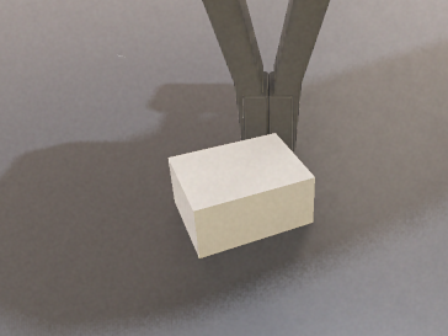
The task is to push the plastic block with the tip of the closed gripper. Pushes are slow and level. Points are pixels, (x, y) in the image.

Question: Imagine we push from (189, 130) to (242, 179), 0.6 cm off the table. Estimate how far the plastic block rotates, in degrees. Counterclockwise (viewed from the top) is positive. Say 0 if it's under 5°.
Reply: -24
